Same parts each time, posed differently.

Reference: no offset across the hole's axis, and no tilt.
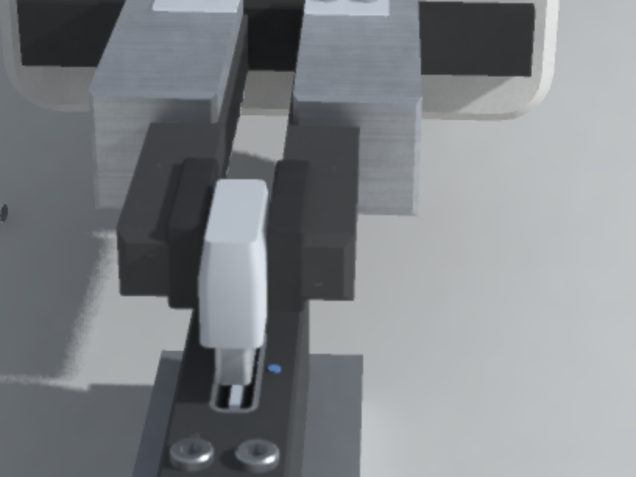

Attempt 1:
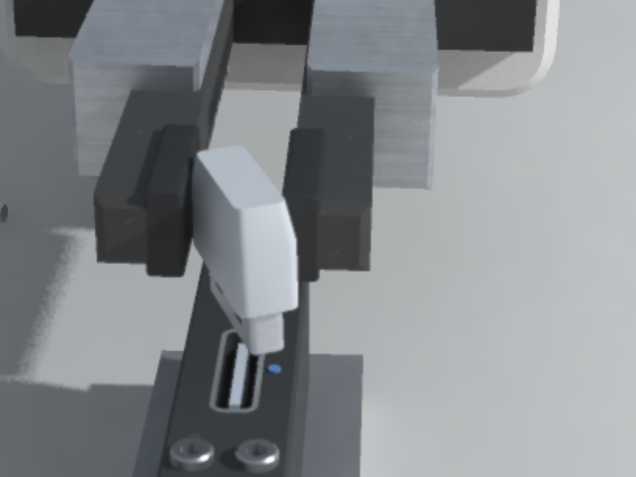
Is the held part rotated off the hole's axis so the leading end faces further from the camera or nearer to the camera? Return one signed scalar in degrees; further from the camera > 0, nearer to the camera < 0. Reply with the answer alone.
0
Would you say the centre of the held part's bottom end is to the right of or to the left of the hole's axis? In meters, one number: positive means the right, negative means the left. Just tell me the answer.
+0.0013
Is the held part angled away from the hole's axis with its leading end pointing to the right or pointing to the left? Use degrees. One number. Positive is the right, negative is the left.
+2
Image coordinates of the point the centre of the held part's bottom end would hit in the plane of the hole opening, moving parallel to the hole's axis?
[247, 378]
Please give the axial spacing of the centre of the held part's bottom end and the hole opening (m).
0.0114 m

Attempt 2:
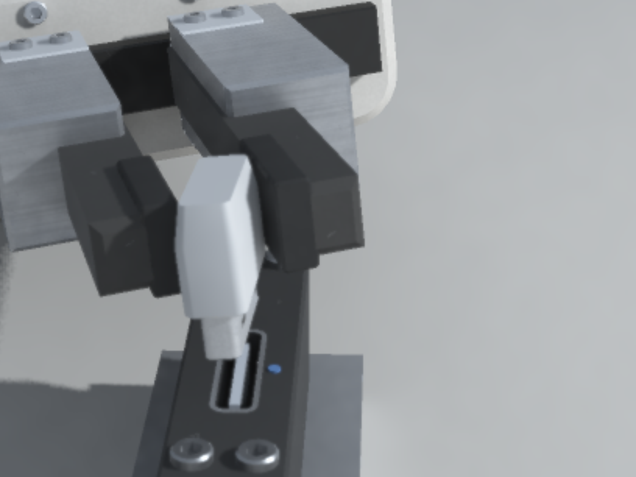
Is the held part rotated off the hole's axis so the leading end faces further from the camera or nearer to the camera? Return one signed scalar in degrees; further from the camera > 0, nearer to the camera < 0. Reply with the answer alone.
-7
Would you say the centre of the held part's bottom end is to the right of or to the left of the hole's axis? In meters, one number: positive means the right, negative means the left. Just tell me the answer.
-0.0009
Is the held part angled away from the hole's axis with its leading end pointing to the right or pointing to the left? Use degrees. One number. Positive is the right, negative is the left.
+6
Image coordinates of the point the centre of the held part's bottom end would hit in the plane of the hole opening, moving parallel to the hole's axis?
[234, 387]
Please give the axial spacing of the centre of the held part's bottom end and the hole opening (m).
0.0112 m
